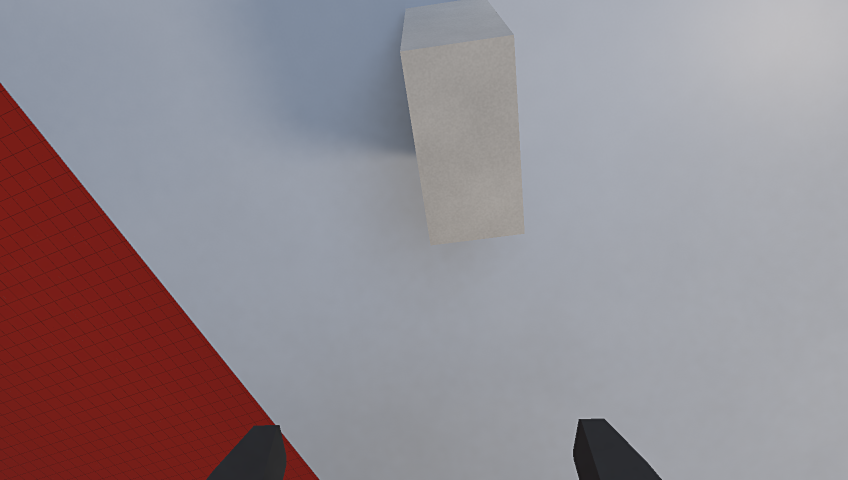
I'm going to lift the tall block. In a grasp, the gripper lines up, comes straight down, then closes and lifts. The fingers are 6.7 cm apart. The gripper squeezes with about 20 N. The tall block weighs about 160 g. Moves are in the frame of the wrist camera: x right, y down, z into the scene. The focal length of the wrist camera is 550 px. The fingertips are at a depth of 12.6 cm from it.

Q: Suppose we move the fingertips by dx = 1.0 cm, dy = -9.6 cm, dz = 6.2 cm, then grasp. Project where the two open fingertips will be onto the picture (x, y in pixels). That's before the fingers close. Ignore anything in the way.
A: [360, 94] and [556, 90]

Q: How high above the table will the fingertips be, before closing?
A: 5.8 cm

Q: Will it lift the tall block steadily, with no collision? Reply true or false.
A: true
